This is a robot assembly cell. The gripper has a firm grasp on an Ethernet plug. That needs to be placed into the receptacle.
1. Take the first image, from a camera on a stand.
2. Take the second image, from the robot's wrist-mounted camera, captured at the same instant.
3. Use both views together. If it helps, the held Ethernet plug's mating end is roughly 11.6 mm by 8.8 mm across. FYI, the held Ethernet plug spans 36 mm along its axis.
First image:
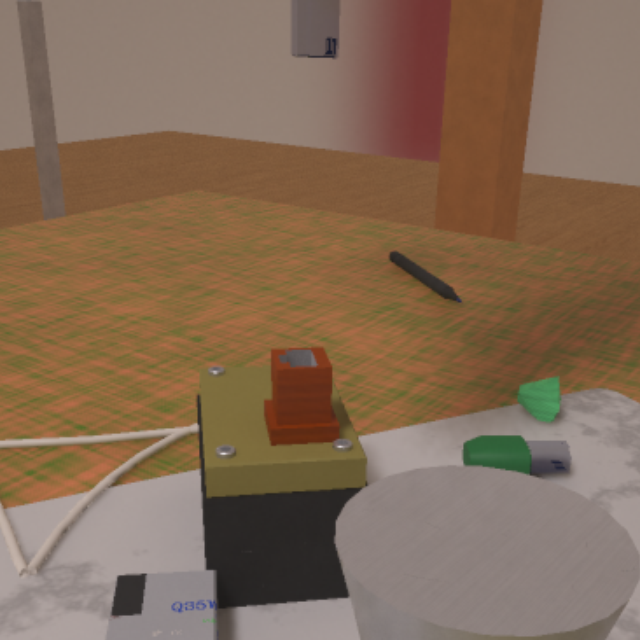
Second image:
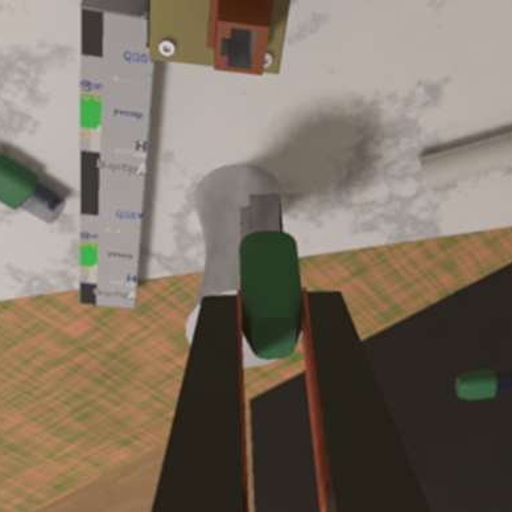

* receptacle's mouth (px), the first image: [301, 357]
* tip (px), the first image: [317, 56]
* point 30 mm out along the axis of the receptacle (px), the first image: [301, 246]
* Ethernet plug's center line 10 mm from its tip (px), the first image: [317, 8]
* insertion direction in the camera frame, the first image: [-0.02, 0.90, 0.43]
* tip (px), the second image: [264, 214]
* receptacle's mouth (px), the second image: [241, 49]
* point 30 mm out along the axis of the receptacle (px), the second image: [244, 106]
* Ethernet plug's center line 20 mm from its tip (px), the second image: [269, 278]
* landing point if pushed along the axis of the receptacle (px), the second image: [252, 48]
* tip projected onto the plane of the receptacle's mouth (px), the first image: [312, 356]
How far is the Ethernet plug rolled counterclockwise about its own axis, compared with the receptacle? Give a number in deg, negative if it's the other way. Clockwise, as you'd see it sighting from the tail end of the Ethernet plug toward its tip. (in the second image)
8
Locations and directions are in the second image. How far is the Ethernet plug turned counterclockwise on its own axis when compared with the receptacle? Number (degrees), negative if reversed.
8
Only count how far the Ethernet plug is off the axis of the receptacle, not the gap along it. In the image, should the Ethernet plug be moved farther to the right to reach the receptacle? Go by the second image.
No
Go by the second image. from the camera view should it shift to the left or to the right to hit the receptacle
to the left
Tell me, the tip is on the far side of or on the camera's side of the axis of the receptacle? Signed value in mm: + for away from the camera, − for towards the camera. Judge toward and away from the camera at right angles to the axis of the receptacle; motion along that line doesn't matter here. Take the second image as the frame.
-0.1
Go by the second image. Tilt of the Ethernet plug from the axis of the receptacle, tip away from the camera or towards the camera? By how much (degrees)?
0°
